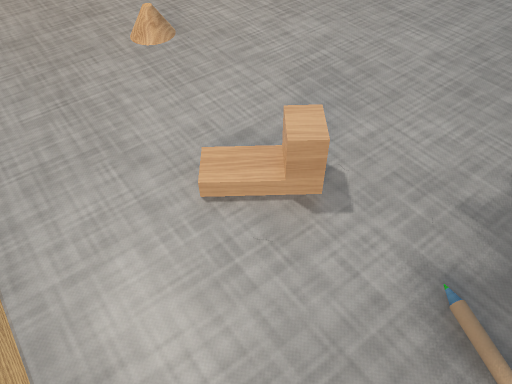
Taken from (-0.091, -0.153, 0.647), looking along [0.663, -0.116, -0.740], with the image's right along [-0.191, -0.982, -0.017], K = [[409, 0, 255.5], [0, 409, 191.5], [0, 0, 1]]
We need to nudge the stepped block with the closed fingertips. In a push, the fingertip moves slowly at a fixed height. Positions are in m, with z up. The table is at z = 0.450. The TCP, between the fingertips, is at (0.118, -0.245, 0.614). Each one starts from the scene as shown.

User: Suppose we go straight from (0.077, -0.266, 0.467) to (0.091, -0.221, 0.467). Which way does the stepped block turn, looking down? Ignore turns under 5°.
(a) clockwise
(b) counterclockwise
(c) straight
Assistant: c

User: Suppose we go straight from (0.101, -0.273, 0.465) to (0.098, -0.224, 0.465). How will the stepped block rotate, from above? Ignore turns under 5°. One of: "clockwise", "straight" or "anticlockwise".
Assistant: straight

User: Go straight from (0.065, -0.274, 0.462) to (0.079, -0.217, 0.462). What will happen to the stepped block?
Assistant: It slides, and turns clockwise by about 10° (seen from above).

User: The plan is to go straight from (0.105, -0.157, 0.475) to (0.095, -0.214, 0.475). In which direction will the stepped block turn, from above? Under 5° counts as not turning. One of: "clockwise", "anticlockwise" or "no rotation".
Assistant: no rotation

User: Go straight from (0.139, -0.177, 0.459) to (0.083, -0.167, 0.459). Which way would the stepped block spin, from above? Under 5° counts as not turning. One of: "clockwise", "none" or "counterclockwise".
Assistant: counterclockwise

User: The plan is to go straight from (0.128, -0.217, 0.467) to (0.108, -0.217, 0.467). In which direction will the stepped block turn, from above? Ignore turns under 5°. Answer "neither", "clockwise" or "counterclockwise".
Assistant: clockwise

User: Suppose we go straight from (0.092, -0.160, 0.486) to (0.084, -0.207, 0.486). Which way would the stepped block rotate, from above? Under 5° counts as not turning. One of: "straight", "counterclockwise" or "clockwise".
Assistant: counterclockwise

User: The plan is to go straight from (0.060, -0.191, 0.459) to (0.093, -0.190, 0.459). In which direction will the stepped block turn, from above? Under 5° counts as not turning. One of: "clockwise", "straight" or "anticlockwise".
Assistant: clockwise
